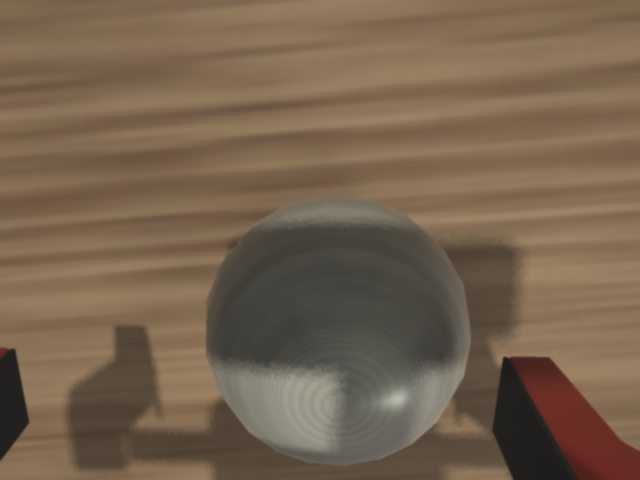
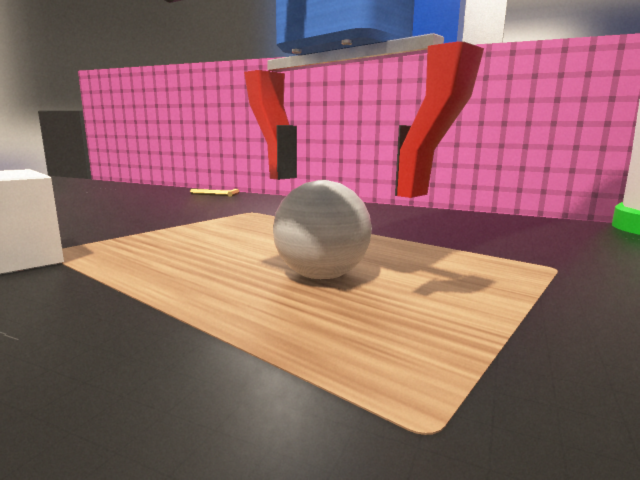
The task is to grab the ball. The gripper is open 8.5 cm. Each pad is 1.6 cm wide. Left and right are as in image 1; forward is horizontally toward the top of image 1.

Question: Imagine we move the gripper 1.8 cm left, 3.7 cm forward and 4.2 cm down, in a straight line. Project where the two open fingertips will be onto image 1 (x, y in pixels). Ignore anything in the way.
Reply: (7, 136) and (380, 143)

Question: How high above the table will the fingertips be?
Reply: 1.5 cm

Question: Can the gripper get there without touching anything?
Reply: No.
